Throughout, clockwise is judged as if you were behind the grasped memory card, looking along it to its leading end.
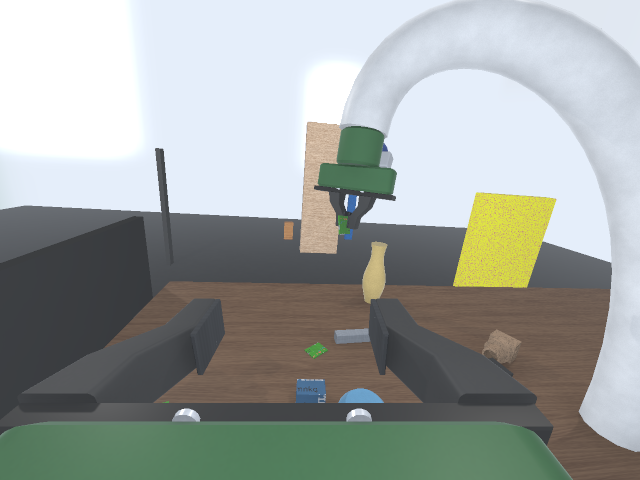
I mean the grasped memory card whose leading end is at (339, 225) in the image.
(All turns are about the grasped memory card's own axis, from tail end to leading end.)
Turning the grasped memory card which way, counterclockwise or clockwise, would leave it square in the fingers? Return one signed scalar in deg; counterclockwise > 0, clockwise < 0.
14

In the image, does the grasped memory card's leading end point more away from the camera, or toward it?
Toward

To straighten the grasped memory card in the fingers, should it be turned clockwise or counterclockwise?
Counterclockwise
